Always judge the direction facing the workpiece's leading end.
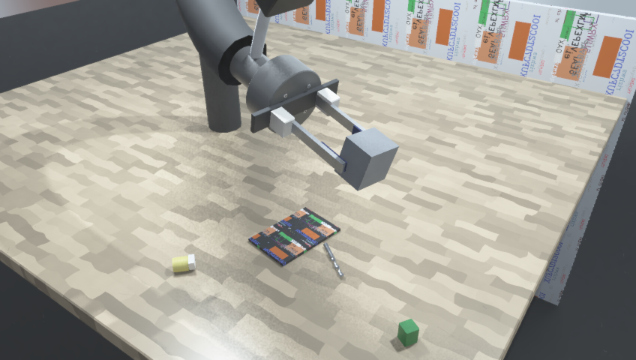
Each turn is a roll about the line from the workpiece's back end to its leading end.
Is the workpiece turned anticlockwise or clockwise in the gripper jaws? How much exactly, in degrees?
9.7° clockwise
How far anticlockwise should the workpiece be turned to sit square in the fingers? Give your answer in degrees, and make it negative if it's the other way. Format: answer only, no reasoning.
9.7
